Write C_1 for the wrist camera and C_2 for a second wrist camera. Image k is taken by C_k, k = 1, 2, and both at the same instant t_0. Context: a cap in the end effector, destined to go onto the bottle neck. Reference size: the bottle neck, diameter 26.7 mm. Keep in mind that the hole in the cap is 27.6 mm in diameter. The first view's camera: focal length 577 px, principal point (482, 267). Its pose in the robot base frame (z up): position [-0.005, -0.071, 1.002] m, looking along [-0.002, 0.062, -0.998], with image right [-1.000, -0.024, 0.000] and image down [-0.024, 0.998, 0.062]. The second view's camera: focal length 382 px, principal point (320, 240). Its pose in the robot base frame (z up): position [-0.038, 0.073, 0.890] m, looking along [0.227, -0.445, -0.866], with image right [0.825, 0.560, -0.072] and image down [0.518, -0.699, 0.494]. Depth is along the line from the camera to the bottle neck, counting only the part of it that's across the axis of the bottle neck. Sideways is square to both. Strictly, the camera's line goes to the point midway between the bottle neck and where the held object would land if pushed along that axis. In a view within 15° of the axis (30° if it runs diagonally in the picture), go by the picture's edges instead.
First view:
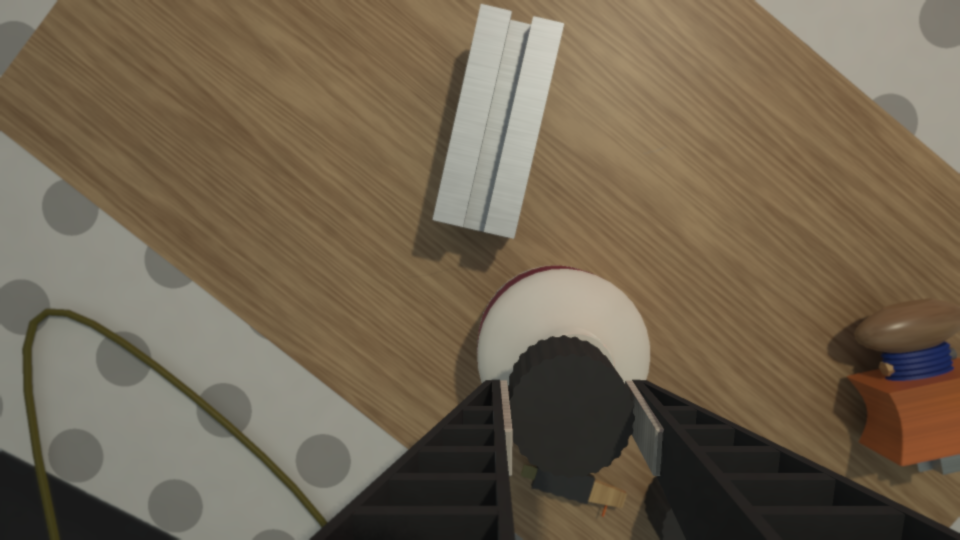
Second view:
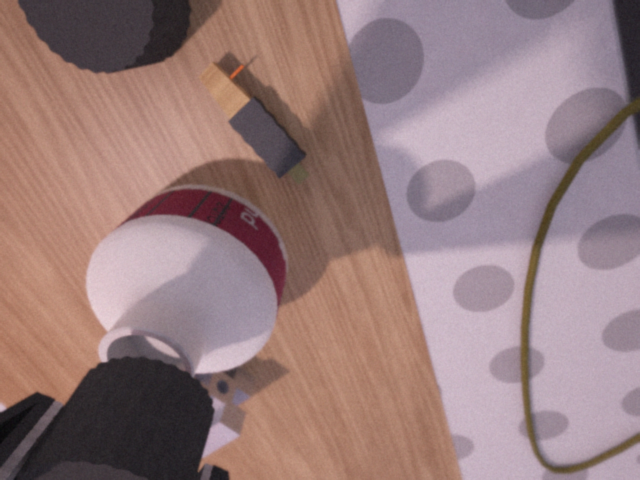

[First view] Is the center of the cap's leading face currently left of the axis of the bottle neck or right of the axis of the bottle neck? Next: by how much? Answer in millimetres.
left, 6 mm
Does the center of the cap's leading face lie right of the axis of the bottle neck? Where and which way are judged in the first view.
no
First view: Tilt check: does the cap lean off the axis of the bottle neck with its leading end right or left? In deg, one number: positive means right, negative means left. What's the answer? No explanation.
+3
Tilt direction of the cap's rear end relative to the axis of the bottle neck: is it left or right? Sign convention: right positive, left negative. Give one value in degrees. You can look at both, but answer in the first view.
-3
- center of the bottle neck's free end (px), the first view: (575, 373)
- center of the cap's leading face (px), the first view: (562, 389)
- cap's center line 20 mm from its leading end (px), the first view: (569, 411)
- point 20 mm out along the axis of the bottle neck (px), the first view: (586, 390)
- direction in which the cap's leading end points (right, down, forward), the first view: [0.05, -0.09, 1.00]
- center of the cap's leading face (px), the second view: (148, 402)
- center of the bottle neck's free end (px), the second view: (145, 364)
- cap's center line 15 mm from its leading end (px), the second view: (121, 462)
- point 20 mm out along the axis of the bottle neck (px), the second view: (105, 431)
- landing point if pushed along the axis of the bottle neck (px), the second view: (167, 368)
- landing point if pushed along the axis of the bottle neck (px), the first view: (557, 379)
